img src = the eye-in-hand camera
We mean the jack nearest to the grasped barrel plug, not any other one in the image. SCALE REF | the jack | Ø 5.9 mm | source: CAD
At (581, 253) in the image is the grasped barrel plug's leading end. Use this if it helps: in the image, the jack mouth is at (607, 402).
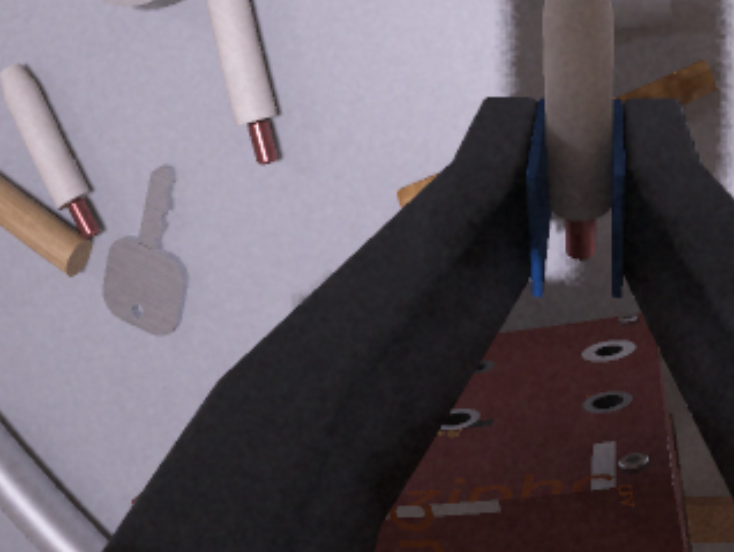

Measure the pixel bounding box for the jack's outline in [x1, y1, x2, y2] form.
[591, 395, 623, 409]

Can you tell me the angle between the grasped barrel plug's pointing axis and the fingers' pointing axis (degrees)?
90

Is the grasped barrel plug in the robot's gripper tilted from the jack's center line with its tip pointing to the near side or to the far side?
far side

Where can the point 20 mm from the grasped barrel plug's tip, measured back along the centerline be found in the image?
(579, 157)

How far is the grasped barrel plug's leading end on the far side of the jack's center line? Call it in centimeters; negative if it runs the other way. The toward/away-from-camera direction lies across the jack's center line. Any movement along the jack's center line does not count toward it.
0.2

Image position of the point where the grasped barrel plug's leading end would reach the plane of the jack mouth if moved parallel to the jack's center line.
(607, 396)

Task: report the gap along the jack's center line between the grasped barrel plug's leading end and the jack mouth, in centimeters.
2.8
